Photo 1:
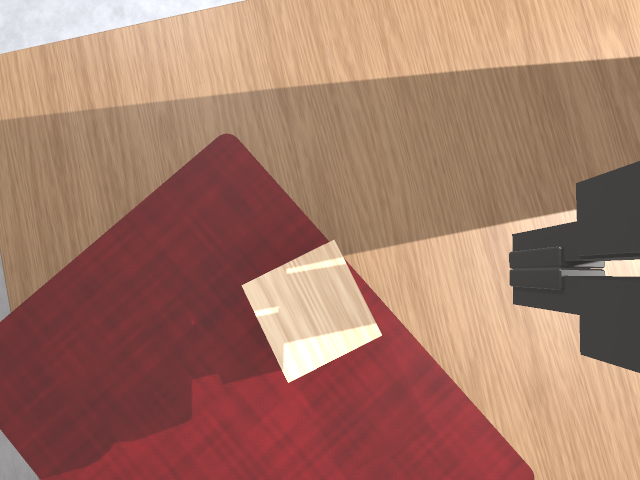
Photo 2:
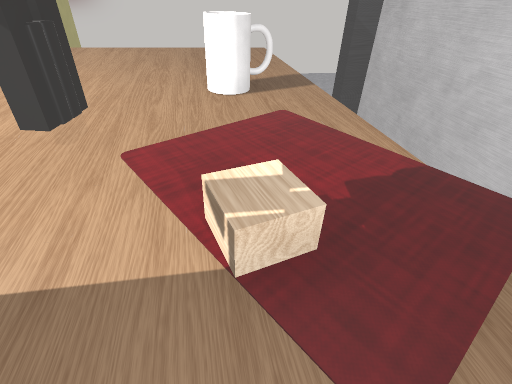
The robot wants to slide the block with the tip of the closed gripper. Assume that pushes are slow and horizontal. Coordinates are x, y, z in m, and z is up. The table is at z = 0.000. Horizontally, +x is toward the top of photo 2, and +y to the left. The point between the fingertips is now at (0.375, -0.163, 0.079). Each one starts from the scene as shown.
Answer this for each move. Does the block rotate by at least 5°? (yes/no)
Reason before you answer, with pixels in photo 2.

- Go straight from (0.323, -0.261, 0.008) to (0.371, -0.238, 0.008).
Center of mass: (258, 211)
Path: (284, 335) to (237, 250)
Looking along the push, its line passes 0.020 m left of the center of mass.
Pushing on the left turns it clockwise.
Answer: yes

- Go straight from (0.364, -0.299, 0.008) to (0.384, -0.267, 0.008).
Center of mass: (258, 211)
Path: (350, 260) to (287, 234)
Looking along the push, its line passes 0.001 m right of the center of mass.
The fingertip meets that side 34° from head-on, so it slides along it, and the force ends up right of the center of mass.
That turns it counterclockwise.
Answer: yes

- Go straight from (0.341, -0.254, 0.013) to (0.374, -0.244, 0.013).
Center of mass: (258, 211)
Path: (268, 289) to (249, 238)
Looking along the push, its line passes 0.011 m left of the center of mass.
Pushing on the left turns it clockwise.
Answer: yes

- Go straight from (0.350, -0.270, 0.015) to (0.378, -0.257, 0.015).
Center of mass: (258, 211)
Path: (302, 271) to (271, 231)
The line of the push goes through the center of mass.
That leaves almost no lever to turn it.
Answer: no

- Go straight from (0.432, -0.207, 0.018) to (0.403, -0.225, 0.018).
Center of mass: (258, 211)
Path: (197, 175) to (219, 200)
Looking along the push, its line passes 0.016 m right of the center of mass.
Pushing on the right turns it counterclockwise.
Answer: yes

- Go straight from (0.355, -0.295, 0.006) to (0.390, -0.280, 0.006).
Center of mass: (258, 211)
Path: (345, 276) to (307, 230)
Looking along the push, its line passes 0.026 m right of the center of mass.
Pushing on the right turns it counterclockwise.
Answer: yes

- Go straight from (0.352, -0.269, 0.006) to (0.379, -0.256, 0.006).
Center of mass: (258, 211)
Path: (296, 280) to (269, 241)
The line of the push goes through the center of mass.
That leaves almost no lever to turn it.
Answer: no

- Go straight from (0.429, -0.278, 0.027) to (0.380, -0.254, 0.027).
Center of mass: (258, 211)
Path: (300, 168) to (266, 211)
Looking along the push, its line passes 0.009 m left of the center of mass.
Pushing on the left turns it clockwise.
Answer: yes
